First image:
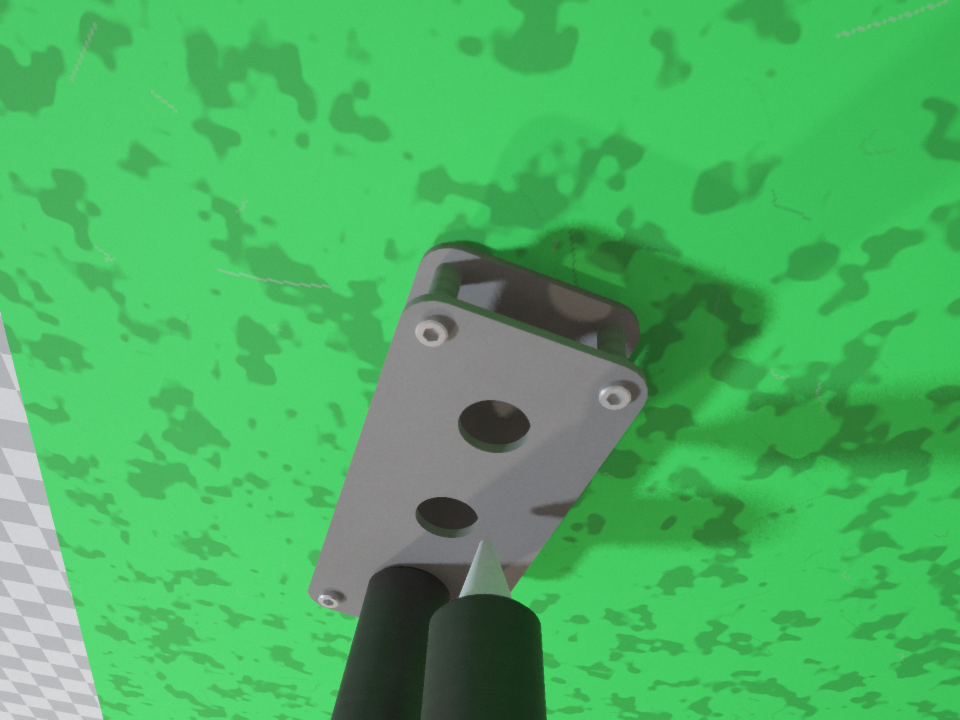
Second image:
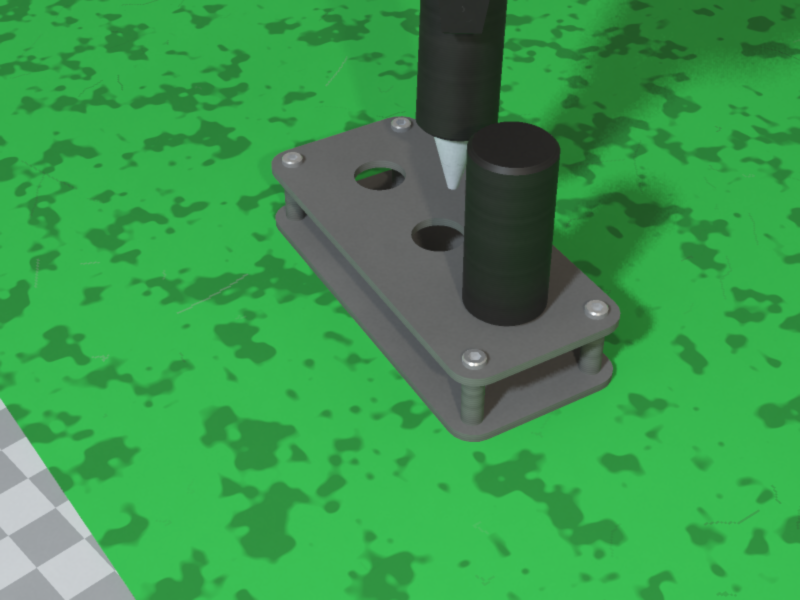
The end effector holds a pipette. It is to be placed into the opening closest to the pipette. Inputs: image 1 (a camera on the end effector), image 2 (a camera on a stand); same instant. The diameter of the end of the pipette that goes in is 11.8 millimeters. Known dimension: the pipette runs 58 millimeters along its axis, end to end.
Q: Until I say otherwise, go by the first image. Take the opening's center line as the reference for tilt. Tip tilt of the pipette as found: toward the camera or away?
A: As found, the tip is tilted 2.7° away from the camera.

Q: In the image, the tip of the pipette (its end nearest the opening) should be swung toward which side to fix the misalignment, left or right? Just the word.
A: right

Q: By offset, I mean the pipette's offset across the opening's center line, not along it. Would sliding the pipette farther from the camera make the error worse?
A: No

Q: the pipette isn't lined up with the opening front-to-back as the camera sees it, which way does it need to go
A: back, away from the camera

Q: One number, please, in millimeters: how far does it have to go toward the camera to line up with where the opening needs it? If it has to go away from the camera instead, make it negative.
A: -4 mm

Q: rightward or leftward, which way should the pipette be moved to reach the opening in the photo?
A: leftward

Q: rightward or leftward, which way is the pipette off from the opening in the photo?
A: rightward

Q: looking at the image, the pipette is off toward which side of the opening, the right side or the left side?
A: the right side
